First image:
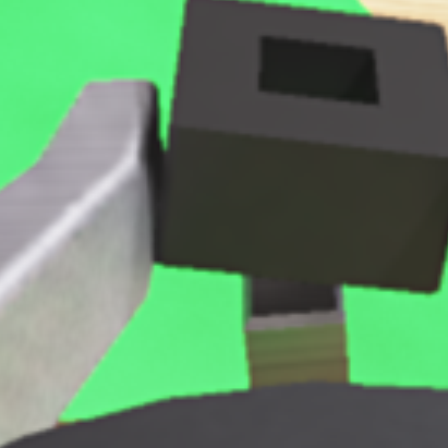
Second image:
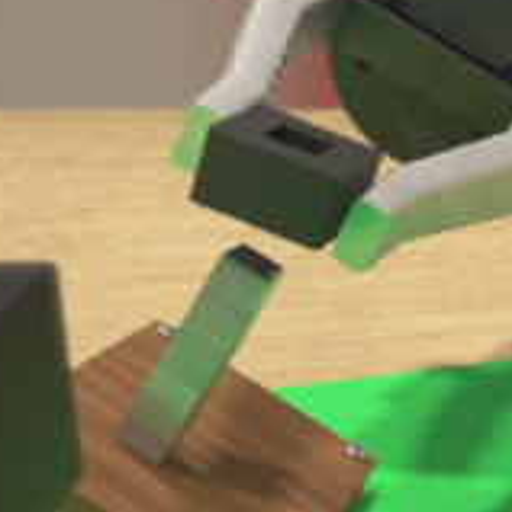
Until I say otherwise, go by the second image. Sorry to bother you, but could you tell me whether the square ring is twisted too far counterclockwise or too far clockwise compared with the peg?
Clockwise

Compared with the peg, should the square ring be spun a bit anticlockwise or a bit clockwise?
anticlockwise

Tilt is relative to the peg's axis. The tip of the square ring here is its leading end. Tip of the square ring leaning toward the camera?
No

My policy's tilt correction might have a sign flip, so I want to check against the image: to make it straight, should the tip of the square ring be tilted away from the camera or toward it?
The tip should be tilted toward the camera.

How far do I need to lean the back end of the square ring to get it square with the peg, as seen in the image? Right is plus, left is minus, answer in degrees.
13°

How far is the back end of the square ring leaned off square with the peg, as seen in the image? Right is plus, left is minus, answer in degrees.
-13°

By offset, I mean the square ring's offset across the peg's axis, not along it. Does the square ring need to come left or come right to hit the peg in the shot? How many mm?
Right, 1.1 mm

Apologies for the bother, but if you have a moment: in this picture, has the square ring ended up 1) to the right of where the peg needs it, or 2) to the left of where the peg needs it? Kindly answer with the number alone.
2
